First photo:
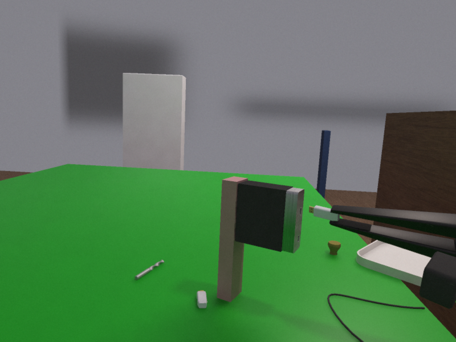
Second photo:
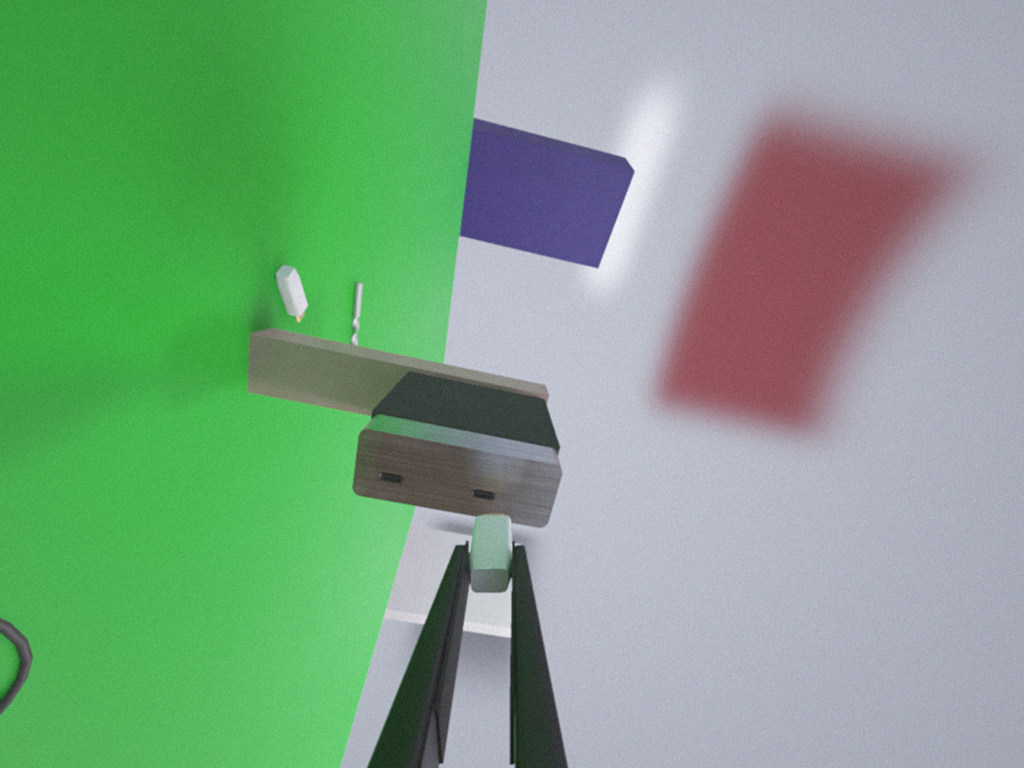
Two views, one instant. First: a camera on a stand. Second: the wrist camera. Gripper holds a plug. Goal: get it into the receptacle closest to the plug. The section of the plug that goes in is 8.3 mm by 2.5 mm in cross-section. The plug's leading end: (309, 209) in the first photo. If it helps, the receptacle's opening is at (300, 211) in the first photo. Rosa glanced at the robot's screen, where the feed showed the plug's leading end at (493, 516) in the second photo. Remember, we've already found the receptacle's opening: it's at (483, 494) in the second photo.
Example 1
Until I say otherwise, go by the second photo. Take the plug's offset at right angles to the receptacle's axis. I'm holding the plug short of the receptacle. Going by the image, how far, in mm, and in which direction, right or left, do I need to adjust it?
4 mm, left
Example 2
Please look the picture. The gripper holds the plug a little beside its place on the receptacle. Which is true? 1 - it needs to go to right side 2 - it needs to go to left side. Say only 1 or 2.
2
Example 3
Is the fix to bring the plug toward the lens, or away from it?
Toward the lens, 2 mm.
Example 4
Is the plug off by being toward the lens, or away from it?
Away from the lens, 2 mm.
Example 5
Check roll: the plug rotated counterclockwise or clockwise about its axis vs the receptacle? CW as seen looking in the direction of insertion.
counterclockwise
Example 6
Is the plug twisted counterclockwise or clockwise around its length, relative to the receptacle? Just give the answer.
counterclockwise
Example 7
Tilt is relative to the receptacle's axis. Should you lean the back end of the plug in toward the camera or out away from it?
away
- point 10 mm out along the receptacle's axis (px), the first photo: (308, 213)
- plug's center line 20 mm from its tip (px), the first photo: (325, 213)
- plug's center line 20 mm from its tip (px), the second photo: (491, 547)
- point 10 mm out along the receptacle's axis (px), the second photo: (482, 510)
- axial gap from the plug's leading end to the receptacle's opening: 10 mm
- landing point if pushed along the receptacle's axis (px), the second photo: (494, 500)
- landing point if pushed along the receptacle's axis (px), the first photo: (301, 207)
